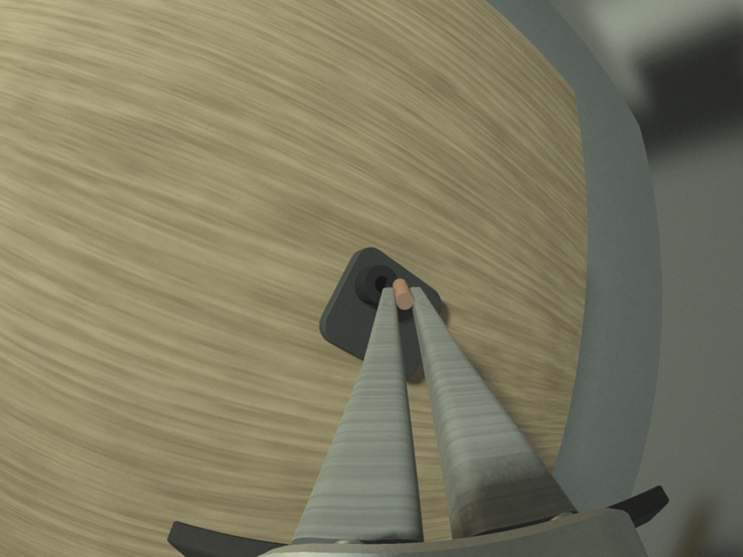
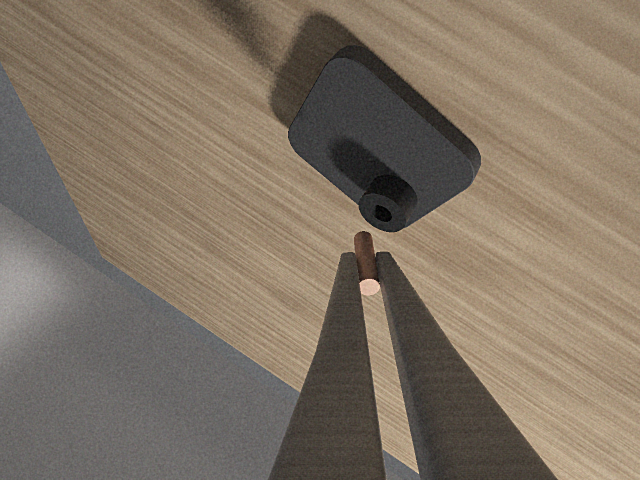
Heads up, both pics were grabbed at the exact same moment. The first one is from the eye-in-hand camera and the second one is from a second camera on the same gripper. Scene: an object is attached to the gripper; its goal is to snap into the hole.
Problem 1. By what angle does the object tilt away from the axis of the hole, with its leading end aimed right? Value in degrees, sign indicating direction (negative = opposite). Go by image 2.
-21.5

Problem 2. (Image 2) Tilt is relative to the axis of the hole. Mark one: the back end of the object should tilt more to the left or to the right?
left

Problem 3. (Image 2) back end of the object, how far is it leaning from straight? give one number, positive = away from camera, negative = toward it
-27.7°

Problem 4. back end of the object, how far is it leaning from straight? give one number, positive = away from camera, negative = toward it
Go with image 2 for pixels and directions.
-27.7°

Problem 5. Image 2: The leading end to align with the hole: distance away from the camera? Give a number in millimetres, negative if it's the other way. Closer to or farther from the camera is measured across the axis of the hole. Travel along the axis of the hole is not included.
2.0

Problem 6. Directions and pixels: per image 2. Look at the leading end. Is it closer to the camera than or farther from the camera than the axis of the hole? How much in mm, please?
closer, 2.0 mm
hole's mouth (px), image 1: (382, 284)
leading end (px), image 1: (399, 285)
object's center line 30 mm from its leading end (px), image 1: (404, 301)
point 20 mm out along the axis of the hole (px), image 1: (401, 281)
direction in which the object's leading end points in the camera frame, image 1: [0.01, -0.21, 0.98]
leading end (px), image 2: (363, 238)
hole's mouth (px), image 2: (381, 213)
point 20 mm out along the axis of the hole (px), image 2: (360, 245)
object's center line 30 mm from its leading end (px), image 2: (368, 287)
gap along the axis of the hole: 17.8 mm
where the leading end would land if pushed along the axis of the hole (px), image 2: (381, 210)
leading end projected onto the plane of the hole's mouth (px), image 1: (382, 288)

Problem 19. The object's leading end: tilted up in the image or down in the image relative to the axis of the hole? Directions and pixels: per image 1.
up
